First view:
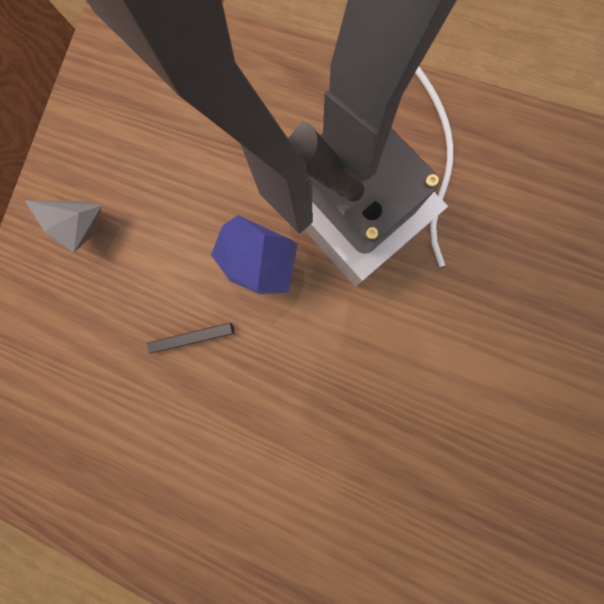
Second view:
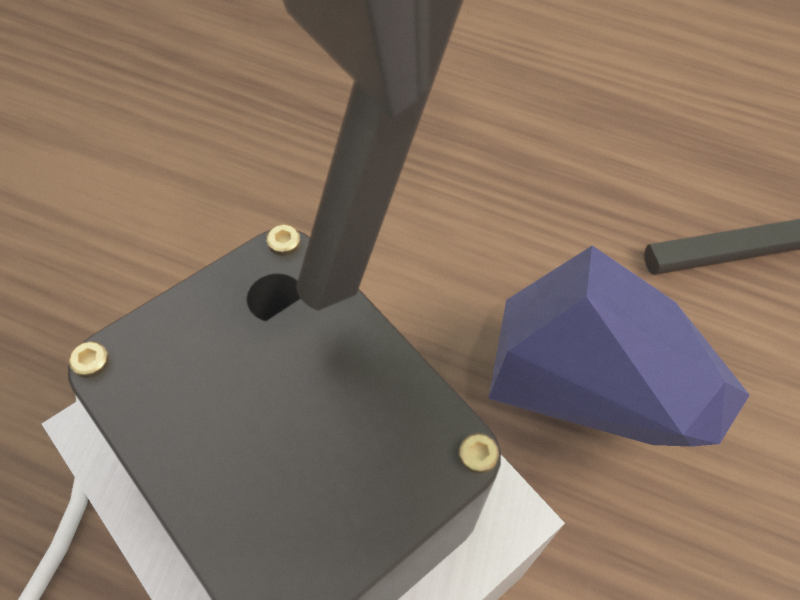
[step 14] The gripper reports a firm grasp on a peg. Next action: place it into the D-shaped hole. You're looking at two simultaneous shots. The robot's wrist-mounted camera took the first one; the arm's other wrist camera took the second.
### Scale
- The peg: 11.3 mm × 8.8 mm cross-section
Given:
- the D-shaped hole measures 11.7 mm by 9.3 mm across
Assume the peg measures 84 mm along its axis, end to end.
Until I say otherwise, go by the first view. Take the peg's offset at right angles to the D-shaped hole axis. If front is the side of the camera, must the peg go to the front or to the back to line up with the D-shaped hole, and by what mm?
To the front, 3.0 mm.
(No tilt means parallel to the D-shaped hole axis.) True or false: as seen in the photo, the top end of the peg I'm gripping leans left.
True
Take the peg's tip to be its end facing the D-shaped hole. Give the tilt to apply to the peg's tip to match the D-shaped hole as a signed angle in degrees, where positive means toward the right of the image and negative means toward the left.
-10.4°
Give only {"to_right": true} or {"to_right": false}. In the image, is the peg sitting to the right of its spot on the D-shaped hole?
{"to_right": false}
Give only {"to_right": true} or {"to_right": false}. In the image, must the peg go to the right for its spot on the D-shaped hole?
{"to_right": true}
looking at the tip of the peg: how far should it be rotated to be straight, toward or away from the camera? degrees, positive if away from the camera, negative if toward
-17.5°
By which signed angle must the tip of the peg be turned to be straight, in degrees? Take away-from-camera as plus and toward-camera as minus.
-17.5°
